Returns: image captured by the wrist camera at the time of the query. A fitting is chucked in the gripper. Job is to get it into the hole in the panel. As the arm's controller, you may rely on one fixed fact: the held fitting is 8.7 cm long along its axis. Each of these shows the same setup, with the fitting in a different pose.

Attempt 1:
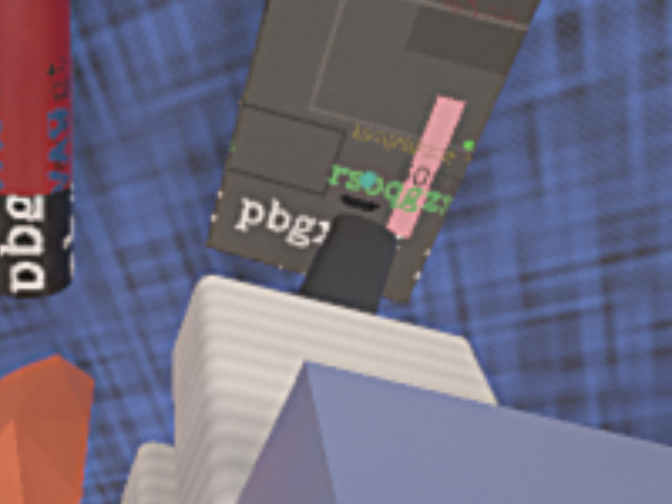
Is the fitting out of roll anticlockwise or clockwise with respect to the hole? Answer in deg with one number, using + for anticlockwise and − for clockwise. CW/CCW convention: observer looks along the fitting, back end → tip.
-5
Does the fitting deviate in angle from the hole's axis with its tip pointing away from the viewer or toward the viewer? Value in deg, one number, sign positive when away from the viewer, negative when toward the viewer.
0
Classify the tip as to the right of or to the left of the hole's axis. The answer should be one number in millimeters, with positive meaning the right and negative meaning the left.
1.6
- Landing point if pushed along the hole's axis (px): (370, 204)

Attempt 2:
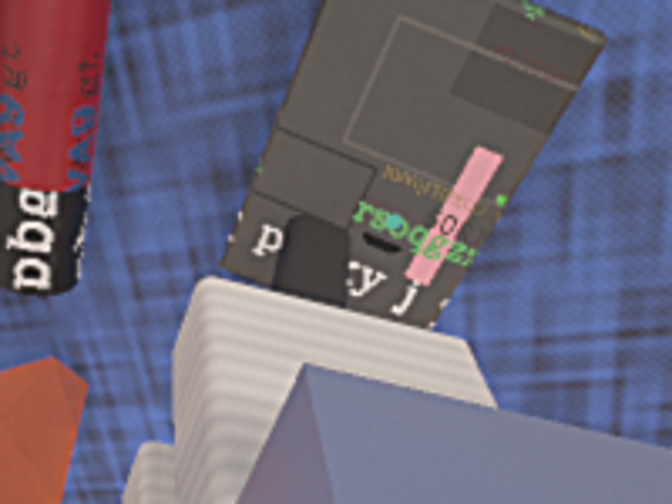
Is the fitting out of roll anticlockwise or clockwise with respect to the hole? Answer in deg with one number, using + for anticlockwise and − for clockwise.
1
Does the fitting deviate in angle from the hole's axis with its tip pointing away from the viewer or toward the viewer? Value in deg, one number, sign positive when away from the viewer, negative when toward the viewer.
-1
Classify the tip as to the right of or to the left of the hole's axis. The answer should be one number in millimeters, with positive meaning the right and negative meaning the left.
-8.6
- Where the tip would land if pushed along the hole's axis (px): (320, 221)

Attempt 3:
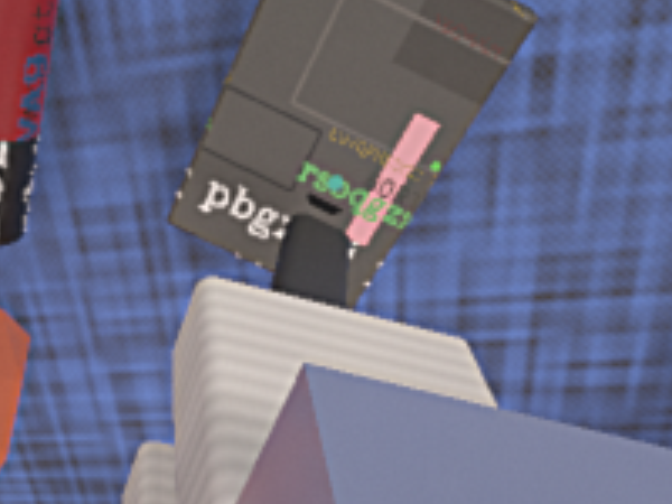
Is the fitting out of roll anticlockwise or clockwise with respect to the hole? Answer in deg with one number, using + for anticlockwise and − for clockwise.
0
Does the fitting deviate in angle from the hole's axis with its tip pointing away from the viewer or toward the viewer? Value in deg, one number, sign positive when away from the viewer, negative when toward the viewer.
0
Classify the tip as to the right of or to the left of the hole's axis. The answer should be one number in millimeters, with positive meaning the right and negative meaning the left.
-0.1
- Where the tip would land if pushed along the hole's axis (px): (322, 205)

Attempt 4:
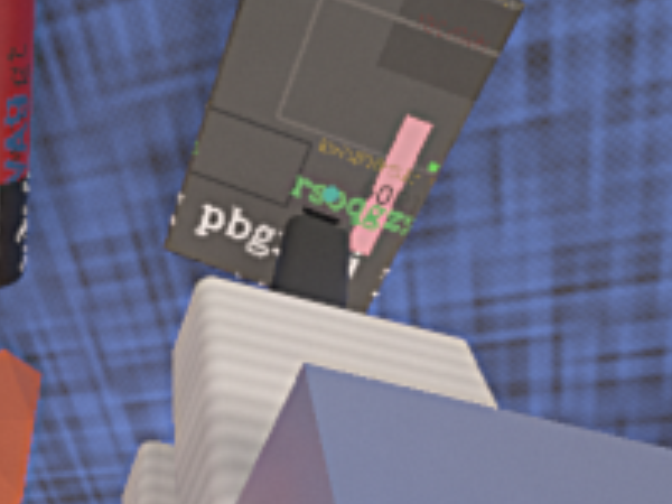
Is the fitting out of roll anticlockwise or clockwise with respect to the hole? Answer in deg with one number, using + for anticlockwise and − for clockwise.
0
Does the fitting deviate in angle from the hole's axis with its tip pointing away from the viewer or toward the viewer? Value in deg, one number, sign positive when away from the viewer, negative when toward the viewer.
0
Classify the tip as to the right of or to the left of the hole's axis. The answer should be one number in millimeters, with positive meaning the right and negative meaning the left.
0.0
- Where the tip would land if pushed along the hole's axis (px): (320, 217)

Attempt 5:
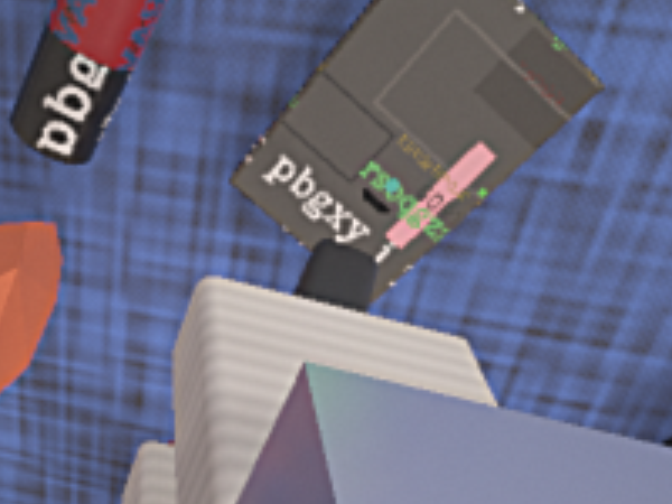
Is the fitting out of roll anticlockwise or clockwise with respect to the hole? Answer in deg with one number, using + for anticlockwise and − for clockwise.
20
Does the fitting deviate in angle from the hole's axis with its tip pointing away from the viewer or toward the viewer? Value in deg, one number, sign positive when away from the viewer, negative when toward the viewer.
2
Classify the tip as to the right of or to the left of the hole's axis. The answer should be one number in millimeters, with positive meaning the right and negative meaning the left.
-2.5
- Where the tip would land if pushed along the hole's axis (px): (358, 198)
